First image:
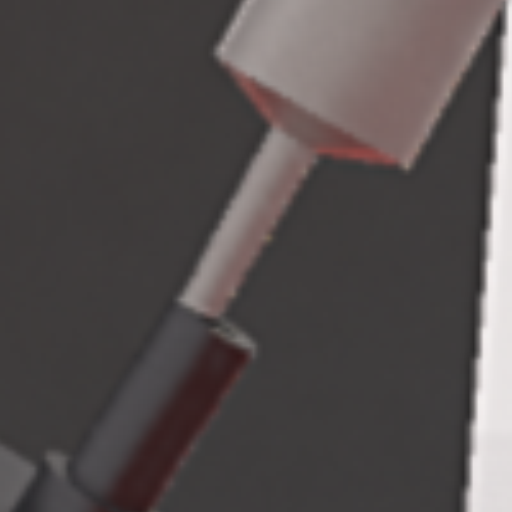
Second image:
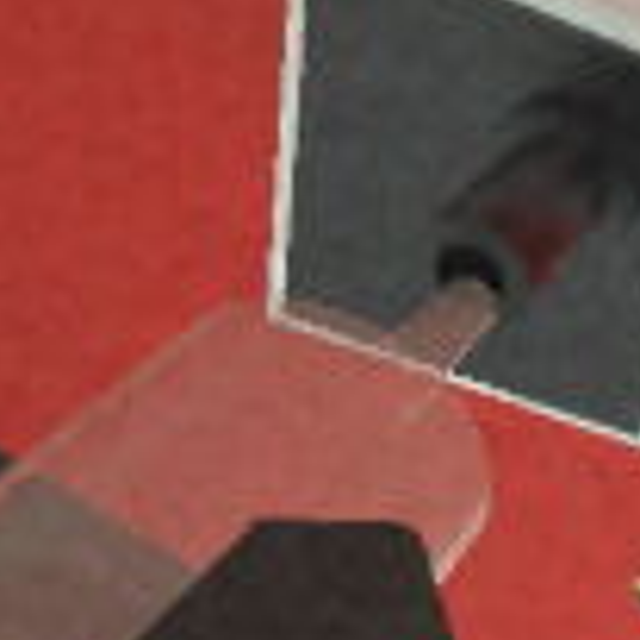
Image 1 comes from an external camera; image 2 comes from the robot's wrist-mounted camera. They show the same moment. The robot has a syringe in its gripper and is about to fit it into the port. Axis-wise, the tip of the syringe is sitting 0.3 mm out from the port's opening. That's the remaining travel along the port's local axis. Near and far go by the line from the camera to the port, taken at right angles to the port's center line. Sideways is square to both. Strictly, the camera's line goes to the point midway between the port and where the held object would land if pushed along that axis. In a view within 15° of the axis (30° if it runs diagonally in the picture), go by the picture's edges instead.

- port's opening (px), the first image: (214, 322)
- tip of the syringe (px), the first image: (199, 310)
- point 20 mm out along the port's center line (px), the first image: (332, 137)
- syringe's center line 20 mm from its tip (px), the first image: (308, 118)
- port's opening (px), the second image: (469, 276)
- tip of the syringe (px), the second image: (473, 301)
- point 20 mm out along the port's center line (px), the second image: (349, 399)
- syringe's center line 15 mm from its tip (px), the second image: (377, 399)
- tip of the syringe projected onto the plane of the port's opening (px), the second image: (474, 299)
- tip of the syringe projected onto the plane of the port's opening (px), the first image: (197, 312)
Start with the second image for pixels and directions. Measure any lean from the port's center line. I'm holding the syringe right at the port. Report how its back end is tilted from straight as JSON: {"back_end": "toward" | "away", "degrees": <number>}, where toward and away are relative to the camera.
{"back_end": "away", "degrees": 4}
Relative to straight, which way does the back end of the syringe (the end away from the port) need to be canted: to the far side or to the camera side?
Camera side
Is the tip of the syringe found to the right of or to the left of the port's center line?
right
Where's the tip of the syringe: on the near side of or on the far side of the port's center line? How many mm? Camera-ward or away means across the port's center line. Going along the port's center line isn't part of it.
1.3 mm to the far side
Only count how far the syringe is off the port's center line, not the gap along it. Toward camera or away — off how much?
1.3 mm away from the camera.
